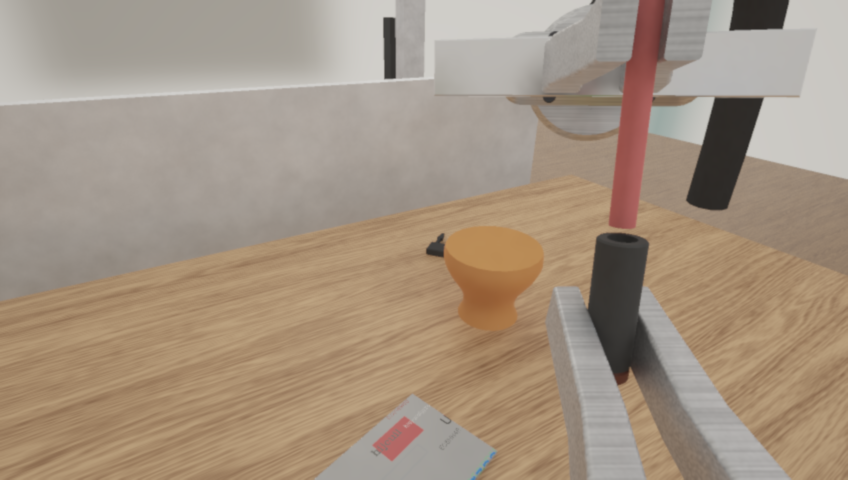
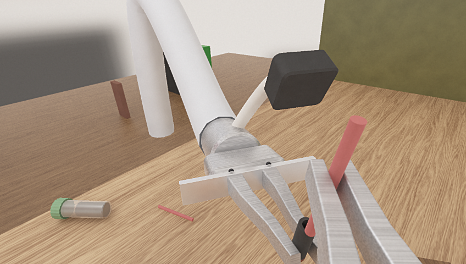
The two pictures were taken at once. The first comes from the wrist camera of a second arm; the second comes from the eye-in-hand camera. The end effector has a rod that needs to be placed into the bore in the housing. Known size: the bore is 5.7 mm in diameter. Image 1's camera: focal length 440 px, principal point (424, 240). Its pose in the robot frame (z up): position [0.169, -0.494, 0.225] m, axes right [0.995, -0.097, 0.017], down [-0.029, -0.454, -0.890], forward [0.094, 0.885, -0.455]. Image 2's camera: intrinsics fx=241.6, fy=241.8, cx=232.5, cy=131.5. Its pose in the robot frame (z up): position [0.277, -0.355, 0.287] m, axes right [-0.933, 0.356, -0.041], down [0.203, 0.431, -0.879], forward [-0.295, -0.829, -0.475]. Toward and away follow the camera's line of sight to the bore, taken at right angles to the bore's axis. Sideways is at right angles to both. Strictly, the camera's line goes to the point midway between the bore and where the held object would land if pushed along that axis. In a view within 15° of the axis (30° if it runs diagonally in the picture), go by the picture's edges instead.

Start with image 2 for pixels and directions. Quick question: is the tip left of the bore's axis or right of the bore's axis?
Right
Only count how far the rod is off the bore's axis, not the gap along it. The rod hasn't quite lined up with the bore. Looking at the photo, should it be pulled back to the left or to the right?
It should be pulled back to the left.
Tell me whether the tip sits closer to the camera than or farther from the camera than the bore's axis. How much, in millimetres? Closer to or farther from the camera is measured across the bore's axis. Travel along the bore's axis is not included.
Closer, 3.9 mm
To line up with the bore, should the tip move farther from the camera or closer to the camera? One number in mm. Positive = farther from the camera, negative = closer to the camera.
+3.9
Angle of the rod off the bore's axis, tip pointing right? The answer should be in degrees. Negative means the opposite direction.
-1
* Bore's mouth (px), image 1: (622, 238)
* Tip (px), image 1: (621, 225)
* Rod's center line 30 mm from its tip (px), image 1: (640, 67)
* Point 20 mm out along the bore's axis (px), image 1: (636, 133)
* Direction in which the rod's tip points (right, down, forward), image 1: [0.01, 0.96, 0.29]
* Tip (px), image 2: (310, 231)
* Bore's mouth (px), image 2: (307, 225)
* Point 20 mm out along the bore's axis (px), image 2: (317, 200)
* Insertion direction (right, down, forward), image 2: [-0.02, 0.79, 0.61]
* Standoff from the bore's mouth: 1.5 mm
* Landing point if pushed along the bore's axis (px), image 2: (309, 233)
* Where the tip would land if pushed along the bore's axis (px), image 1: (620, 232)
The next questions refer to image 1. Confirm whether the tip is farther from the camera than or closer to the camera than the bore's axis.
Farther
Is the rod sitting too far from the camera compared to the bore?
Yes
